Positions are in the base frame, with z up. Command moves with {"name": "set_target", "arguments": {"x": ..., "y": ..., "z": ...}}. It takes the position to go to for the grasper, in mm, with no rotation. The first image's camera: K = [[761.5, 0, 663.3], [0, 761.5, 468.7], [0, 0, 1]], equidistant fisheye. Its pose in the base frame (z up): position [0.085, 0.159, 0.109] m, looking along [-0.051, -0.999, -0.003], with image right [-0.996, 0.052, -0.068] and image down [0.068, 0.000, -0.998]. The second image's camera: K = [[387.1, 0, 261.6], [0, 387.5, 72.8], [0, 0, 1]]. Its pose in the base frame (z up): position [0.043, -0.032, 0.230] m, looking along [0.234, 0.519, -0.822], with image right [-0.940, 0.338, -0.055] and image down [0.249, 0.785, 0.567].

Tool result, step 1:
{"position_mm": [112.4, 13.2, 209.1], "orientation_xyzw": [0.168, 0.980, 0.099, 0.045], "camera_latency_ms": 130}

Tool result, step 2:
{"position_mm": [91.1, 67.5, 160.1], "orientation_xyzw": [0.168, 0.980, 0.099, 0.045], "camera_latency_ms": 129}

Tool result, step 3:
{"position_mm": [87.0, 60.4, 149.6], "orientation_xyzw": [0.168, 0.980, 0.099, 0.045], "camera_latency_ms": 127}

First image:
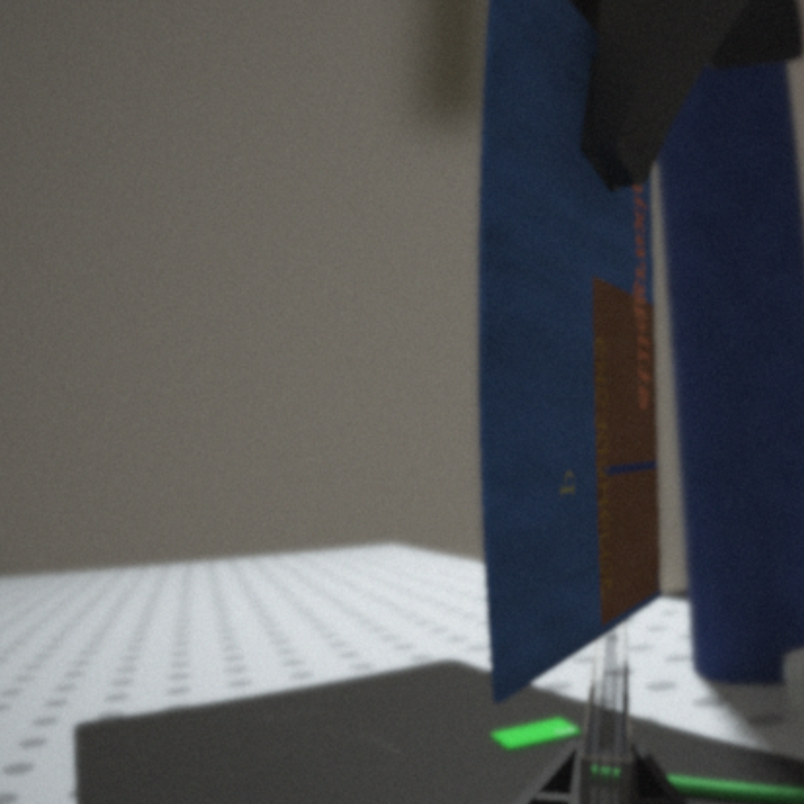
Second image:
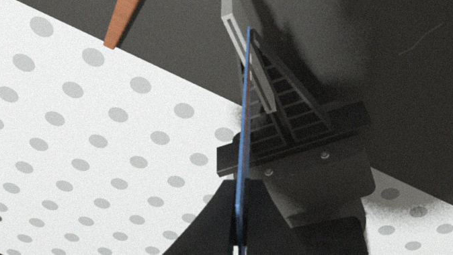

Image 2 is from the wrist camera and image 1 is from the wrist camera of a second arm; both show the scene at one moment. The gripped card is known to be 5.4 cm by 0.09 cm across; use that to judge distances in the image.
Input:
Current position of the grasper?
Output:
[87.0, 60.4, 149.6]
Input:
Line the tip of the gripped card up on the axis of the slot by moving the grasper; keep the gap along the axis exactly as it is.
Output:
{"name": "set_target", "arguments": {"x": 85.1, "y": 58.8, "z": 149.4}}
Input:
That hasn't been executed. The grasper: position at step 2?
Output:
[91.1, 67.5, 160.1]
